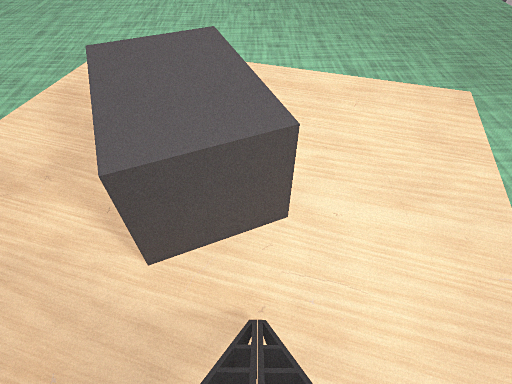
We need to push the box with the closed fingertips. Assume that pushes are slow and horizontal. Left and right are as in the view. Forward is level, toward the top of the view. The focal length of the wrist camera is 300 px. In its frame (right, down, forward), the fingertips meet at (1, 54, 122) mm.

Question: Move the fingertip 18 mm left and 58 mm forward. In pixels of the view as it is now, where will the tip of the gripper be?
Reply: (223, 213)

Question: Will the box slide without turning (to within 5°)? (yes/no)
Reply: yes

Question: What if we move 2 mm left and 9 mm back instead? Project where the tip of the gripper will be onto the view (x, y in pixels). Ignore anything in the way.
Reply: (251, 349)

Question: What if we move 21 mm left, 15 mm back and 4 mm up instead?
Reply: (200, 364)
